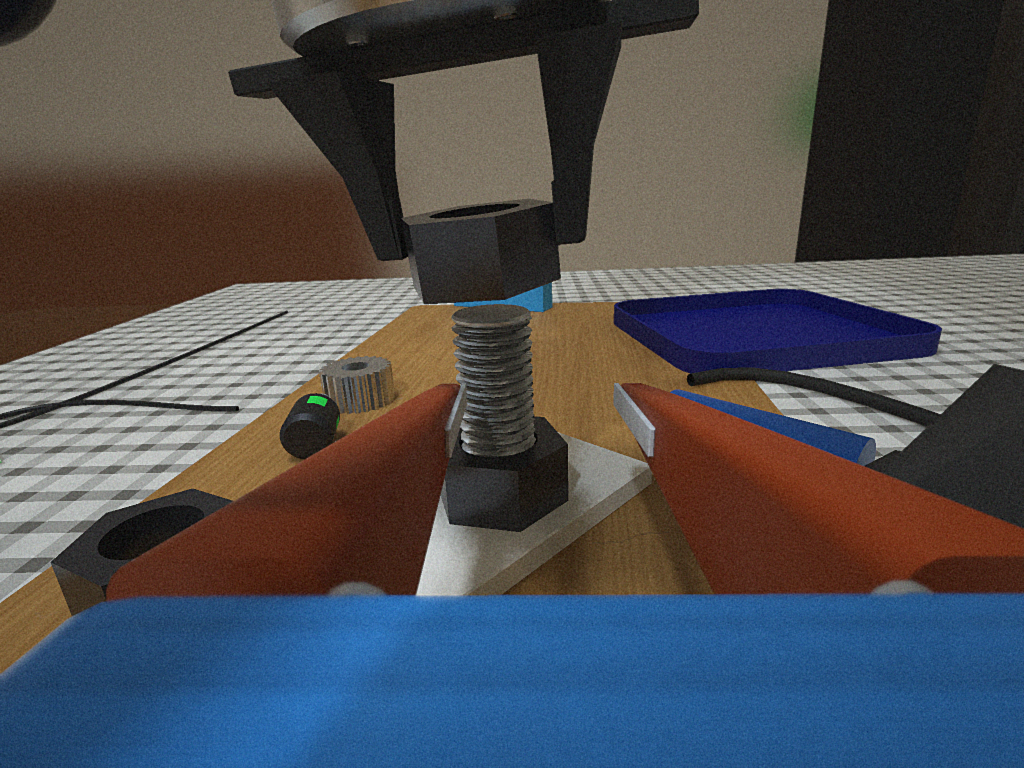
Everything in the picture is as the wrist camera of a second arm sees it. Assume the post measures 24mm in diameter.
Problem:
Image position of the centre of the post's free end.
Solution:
(491, 311)
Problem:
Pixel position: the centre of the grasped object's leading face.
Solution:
(484, 284)
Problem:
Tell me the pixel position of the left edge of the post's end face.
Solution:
(453, 313)
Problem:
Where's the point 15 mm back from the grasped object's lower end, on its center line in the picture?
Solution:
(477, 230)
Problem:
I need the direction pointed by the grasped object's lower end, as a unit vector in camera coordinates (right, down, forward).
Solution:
[0.12, 0.91, 0.39]
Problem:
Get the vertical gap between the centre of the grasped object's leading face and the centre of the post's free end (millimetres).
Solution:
8.1
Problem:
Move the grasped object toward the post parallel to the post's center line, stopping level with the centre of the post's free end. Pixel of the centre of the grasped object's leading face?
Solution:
(486, 311)
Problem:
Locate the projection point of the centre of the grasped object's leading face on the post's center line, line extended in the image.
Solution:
(489, 284)
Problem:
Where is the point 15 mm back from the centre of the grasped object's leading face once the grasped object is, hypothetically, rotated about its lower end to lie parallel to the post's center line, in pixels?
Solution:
(481, 230)
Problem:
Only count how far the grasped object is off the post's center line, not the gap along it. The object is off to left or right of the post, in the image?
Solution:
Left
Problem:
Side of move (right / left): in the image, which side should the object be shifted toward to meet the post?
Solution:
Right
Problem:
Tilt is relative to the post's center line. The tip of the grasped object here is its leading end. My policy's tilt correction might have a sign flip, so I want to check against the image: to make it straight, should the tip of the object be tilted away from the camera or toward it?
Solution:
The tip should be tilted toward the camera.
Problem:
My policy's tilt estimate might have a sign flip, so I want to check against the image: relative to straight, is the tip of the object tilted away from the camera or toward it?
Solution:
The tip is tilted away from the camera.
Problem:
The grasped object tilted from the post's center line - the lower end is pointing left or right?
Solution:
Right
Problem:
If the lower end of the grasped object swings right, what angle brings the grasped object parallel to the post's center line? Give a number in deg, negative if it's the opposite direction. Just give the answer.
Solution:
-5
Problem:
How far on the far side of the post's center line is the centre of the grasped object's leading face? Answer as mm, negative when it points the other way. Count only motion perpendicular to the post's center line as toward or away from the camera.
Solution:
0.7
